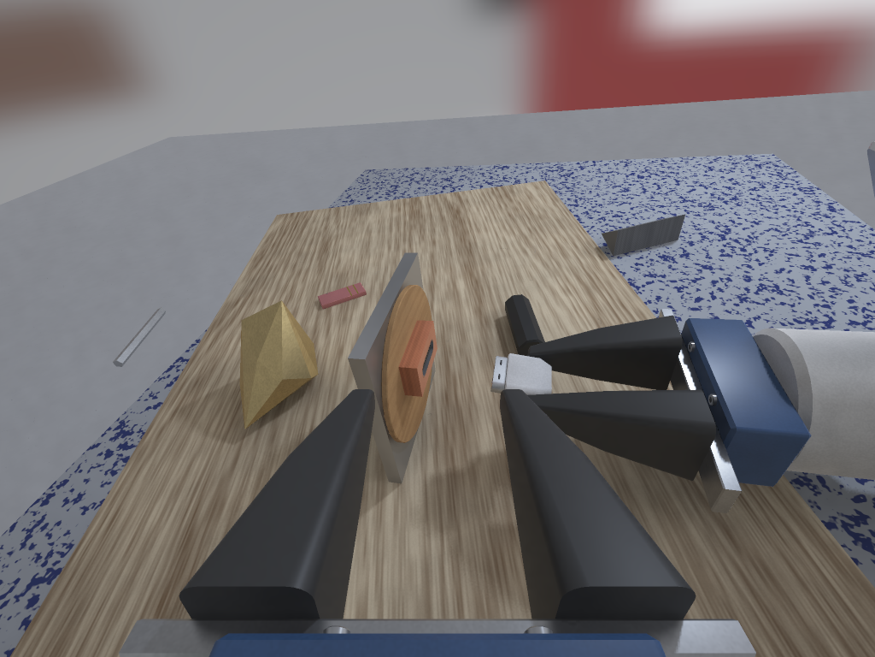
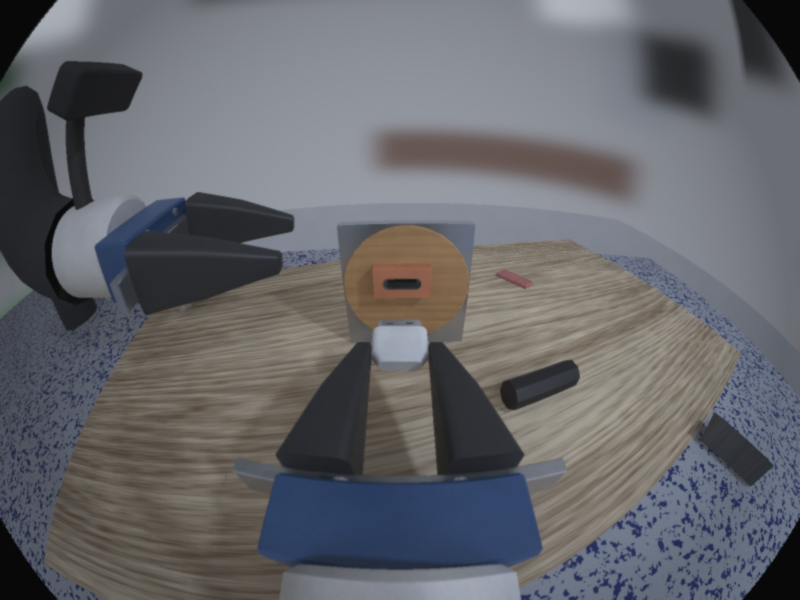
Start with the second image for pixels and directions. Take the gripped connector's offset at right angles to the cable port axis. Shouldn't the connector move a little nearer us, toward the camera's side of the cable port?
Yes
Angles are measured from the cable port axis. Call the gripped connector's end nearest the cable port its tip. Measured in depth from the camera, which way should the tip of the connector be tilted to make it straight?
Away from the camera
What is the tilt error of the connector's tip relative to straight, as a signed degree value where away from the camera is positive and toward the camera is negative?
-8°
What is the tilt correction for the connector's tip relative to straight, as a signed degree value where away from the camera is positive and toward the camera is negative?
+8°
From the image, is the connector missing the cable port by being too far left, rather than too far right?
Yes
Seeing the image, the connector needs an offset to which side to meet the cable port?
The right
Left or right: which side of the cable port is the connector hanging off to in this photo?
left
